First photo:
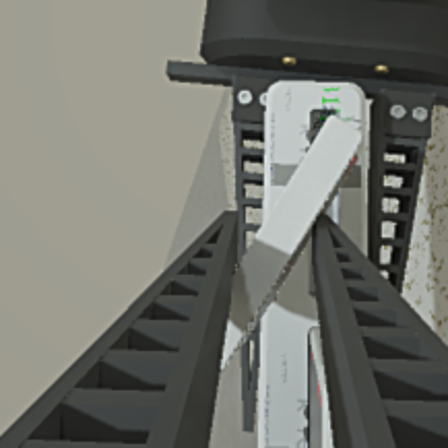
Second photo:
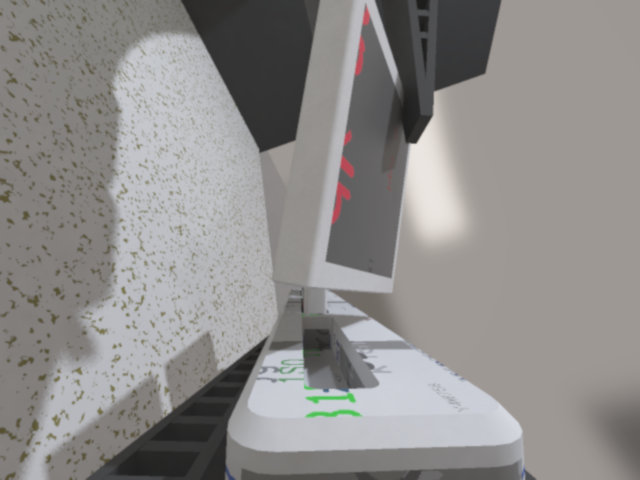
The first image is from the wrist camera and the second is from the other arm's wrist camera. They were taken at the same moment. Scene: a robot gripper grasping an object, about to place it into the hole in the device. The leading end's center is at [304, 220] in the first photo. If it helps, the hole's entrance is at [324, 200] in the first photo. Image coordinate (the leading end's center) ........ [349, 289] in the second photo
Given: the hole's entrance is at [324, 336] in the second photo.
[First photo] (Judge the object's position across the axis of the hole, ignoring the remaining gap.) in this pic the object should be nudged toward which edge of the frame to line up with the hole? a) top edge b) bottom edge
a
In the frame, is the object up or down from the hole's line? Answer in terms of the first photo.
It's down from the line in the frame.
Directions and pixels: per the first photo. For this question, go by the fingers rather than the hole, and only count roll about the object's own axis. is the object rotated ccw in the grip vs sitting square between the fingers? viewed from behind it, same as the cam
no
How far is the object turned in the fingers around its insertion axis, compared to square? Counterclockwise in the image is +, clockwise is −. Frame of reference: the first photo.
-32°
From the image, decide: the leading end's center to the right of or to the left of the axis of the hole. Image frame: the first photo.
Left
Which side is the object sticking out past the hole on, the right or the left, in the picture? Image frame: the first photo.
left
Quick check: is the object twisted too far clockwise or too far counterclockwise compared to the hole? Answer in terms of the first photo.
clockwise
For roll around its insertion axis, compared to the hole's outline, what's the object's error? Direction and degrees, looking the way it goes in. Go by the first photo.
Clockwise 32°
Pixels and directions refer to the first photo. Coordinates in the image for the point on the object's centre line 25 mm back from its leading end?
[295, 227]
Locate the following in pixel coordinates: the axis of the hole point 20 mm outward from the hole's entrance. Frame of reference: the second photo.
[325, 252]
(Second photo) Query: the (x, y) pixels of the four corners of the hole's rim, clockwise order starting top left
[301, 316], [332, 316], [383, 388], [304, 389]
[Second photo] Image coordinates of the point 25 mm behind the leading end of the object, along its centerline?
[363, 197]
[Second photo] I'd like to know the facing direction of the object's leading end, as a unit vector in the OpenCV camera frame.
[-0.16, 0.98, -0.11]
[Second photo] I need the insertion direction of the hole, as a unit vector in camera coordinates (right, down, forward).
[-0.01, 0.99, -0.10]
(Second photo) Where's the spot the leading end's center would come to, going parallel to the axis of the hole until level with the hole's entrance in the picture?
[349, 331]
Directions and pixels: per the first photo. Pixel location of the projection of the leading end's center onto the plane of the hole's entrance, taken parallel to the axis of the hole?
[303, 217]
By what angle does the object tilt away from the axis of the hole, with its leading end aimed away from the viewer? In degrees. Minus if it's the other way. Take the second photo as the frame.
-1
